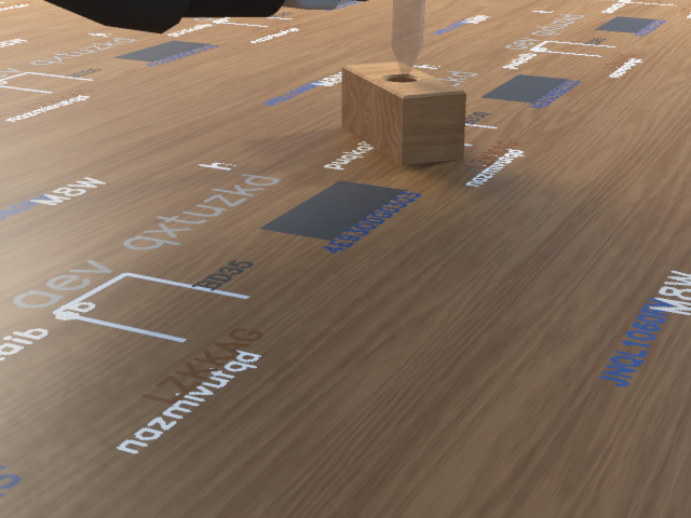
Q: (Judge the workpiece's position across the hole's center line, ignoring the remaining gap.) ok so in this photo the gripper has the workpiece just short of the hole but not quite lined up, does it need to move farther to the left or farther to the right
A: farther to the left

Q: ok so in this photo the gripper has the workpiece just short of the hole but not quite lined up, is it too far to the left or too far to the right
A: too far to the right

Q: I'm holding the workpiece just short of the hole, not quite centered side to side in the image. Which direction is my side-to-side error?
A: Rightward.

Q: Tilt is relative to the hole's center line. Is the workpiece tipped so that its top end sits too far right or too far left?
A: right

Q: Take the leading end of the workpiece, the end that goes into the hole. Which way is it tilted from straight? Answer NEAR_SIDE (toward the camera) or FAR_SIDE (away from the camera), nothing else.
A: NEAR_SIDE

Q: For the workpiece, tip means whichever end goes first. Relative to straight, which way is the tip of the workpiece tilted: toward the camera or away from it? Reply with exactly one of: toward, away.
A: toward
